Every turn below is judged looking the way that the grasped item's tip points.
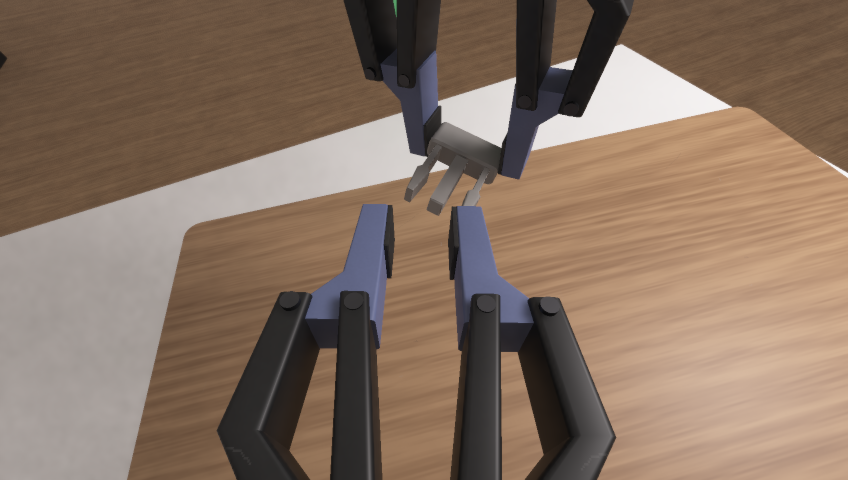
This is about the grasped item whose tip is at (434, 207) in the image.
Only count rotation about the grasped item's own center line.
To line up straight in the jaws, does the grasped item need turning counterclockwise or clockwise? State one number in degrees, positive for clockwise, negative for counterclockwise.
16
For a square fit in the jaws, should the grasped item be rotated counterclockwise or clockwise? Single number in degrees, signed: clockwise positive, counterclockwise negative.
16
